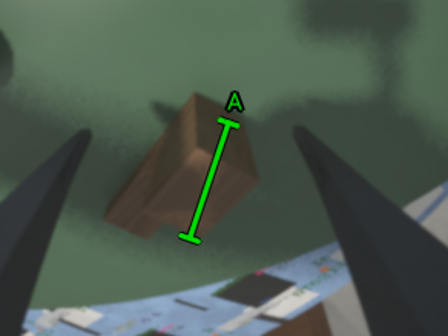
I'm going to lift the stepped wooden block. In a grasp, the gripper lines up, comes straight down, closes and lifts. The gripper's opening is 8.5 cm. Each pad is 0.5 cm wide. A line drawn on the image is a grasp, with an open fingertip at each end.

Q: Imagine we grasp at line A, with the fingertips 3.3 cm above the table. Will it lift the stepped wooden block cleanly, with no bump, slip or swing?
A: Yes
